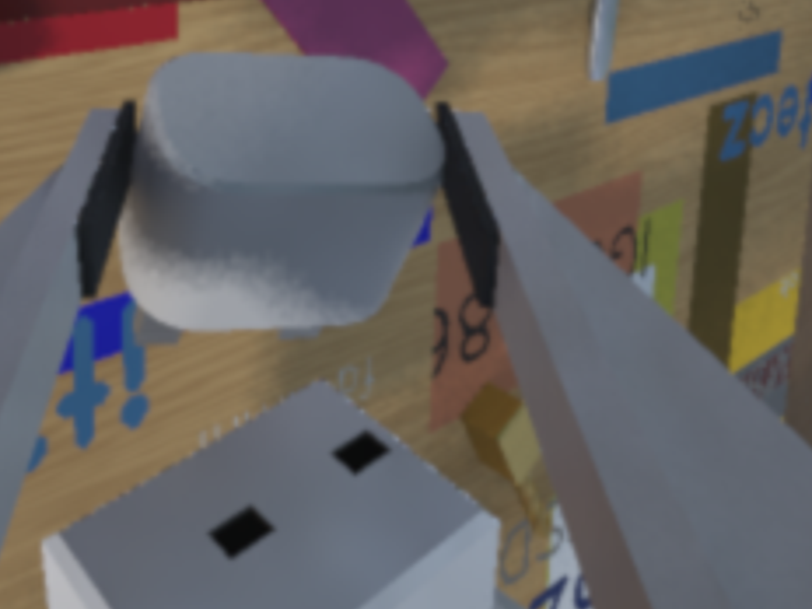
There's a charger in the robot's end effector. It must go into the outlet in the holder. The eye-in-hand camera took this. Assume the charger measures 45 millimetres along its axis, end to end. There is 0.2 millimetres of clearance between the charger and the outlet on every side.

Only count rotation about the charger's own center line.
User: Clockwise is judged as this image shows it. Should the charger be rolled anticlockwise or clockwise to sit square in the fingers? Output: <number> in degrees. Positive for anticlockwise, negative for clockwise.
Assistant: -14
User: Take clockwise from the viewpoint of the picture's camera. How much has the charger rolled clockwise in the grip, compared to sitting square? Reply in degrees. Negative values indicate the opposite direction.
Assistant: -14
